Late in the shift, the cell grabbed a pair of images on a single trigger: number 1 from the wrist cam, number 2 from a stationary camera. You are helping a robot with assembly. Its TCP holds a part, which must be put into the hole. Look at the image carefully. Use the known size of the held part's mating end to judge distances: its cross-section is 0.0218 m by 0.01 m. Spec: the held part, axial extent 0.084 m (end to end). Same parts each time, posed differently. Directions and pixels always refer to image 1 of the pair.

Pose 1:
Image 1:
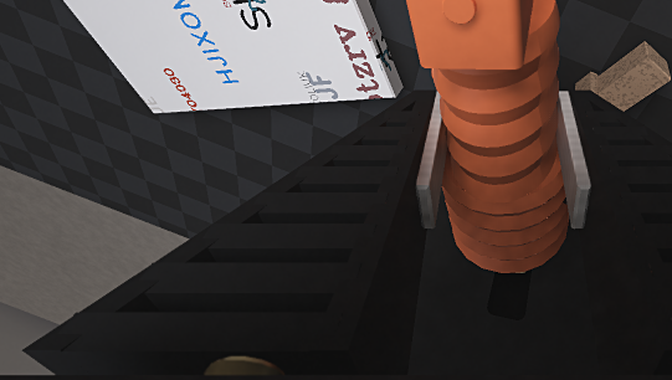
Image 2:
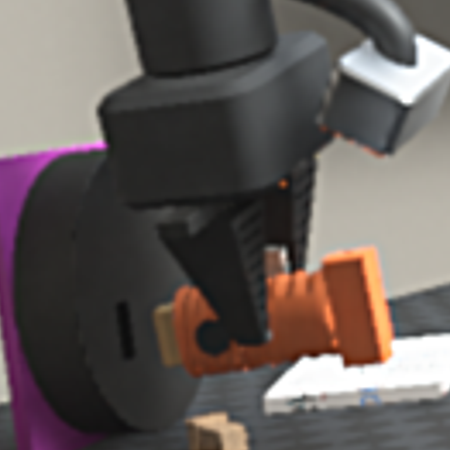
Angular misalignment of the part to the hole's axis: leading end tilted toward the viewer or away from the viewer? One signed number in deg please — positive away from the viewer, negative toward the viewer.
3

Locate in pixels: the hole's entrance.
(512, 277)

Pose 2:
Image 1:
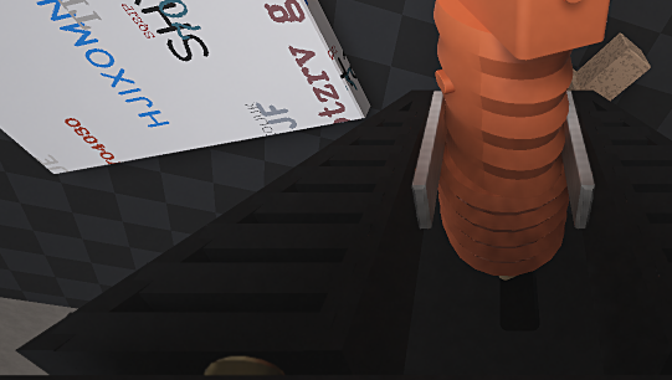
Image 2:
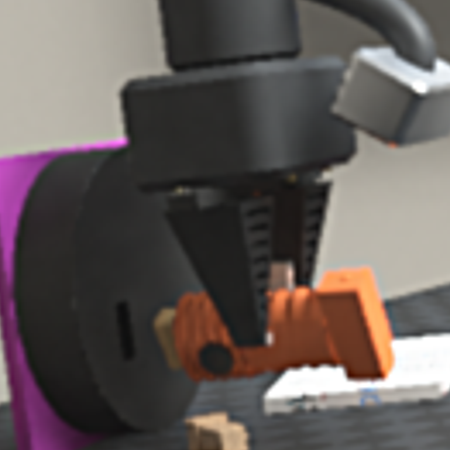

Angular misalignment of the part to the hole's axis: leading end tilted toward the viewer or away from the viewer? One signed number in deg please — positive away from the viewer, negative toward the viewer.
0

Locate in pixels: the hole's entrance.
(518, 288)

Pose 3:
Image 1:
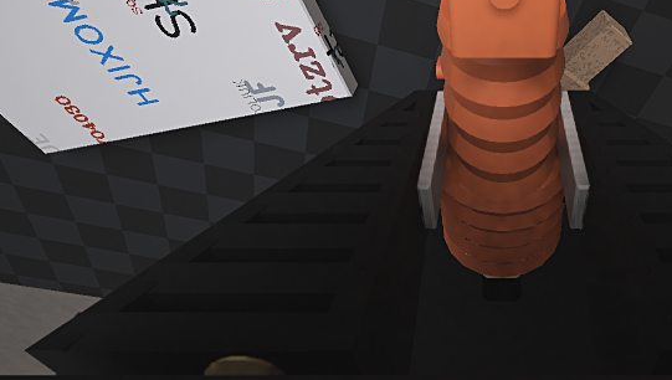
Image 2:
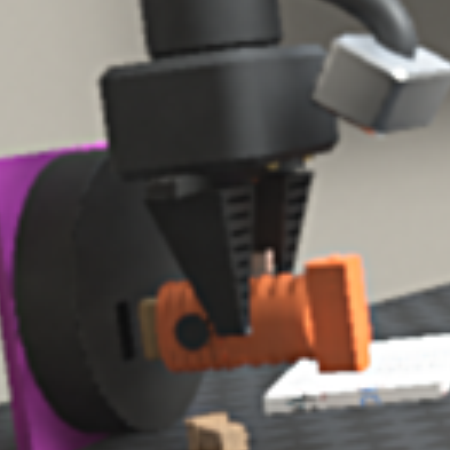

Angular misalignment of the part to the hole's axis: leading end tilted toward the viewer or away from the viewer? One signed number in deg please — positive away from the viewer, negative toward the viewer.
0

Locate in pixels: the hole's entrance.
(501, 261)

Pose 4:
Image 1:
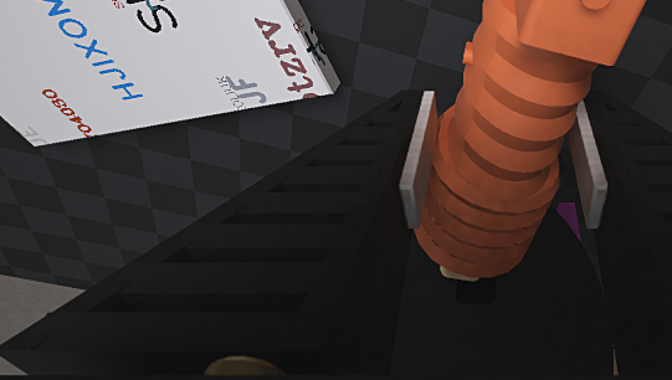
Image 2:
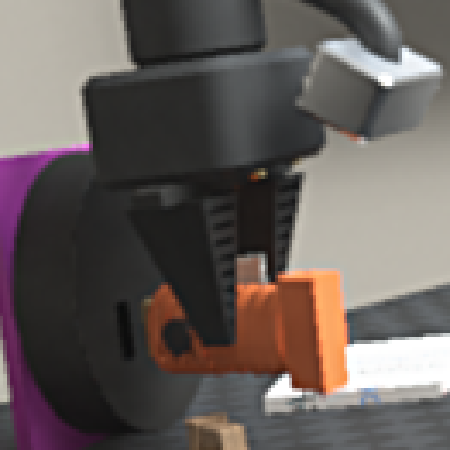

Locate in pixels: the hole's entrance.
(478, 263)

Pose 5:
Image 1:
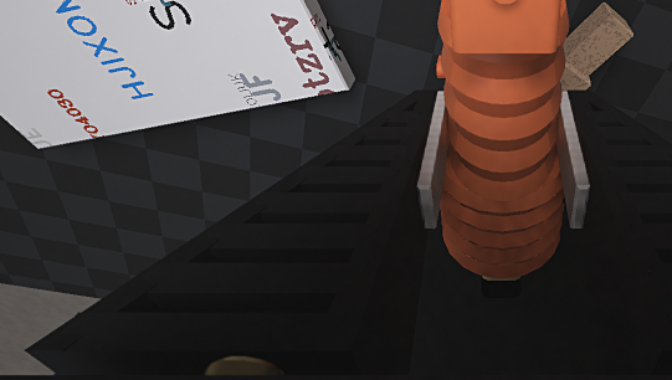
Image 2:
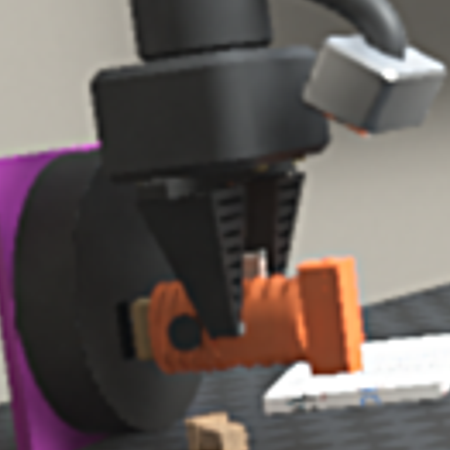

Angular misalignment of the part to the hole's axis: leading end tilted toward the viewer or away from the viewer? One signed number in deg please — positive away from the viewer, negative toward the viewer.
0

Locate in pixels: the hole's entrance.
(501, 257)
